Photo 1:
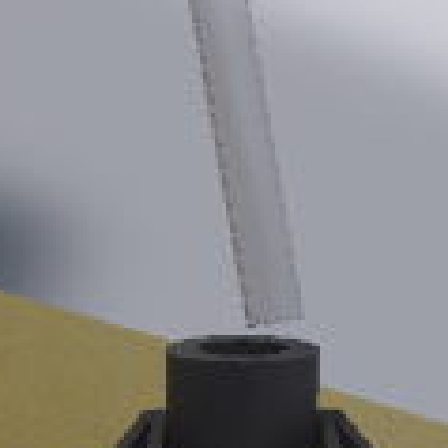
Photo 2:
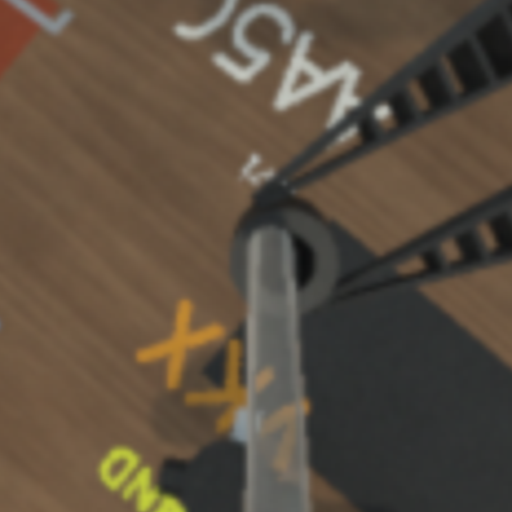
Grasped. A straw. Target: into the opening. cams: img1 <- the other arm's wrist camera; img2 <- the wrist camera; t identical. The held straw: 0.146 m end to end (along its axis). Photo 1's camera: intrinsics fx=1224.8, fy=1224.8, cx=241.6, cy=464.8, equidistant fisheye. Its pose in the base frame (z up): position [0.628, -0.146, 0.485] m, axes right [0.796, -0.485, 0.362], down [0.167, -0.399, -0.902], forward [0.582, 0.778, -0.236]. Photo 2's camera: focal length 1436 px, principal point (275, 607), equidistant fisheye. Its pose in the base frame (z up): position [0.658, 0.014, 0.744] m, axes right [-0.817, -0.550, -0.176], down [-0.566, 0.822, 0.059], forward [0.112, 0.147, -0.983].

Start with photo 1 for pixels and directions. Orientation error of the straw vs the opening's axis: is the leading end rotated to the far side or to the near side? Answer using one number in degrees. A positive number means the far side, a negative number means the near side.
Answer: -4
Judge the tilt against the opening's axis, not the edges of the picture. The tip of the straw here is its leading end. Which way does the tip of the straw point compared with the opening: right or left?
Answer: Right
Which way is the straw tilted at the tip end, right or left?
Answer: Right
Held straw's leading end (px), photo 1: (276, 321)
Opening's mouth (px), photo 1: (242, 347)
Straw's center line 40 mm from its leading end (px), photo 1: (228, 49)
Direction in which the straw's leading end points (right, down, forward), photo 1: [0.17, 0.97, 0.19]
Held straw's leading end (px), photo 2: (270, 246)
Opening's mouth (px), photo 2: (284, 263)
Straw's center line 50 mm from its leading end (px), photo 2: (273, 340)
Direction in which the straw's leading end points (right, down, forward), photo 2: [-0.01, -0.54, 0.84]
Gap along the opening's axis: 3.8 mm
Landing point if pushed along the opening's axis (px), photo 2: (270, 243)
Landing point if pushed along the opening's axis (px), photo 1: (275, 346)
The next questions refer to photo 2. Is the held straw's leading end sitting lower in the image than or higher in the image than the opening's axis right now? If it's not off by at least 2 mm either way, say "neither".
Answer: Higher
